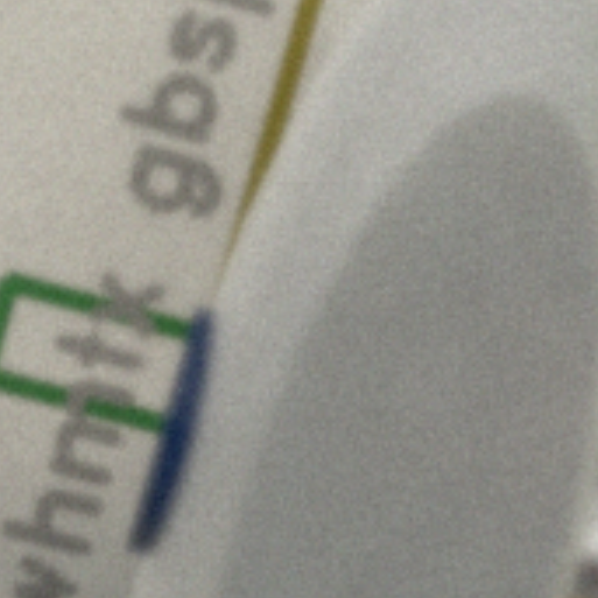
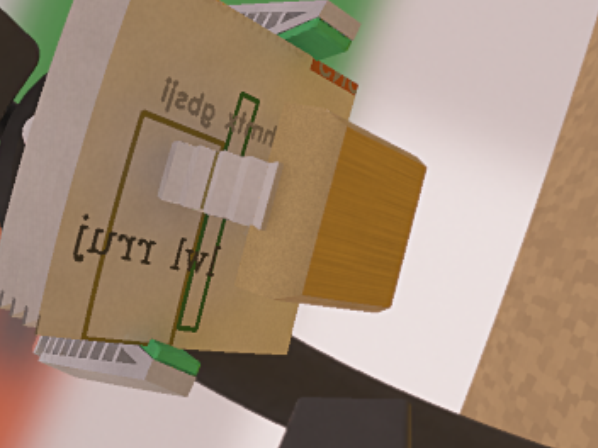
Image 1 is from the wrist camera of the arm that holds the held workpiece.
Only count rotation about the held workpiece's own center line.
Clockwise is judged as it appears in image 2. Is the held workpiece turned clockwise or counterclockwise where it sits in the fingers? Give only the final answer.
counterclockwise
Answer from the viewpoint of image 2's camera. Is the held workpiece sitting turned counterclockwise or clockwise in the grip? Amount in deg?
counterclockwise, 11.9 deg
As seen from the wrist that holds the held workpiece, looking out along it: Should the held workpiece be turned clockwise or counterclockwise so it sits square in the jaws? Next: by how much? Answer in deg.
counterclockwise, 11.9 deg
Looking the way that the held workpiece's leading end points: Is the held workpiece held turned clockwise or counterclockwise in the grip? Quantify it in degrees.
clockwise, 11.9 deg
